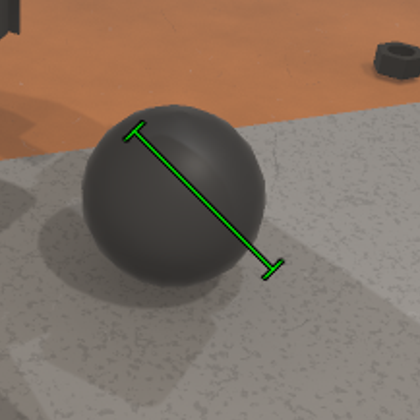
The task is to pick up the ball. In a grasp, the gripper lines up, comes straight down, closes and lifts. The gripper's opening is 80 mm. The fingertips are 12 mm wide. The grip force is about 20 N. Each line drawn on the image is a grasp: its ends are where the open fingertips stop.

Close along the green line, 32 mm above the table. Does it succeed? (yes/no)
yes
